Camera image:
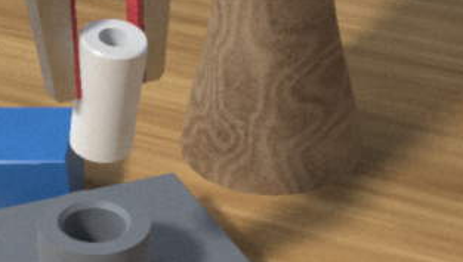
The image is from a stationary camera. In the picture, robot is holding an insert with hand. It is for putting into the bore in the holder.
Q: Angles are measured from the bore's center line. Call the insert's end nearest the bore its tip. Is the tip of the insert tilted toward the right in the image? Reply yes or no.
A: no

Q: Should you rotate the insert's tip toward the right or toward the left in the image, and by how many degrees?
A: Toward the right, 5°

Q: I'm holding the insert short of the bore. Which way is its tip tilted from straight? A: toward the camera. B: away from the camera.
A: B

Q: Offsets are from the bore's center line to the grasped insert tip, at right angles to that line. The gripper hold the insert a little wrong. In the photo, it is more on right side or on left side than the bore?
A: Right side

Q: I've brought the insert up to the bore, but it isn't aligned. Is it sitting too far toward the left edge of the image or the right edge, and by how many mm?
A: The right edge, 1.6 mm
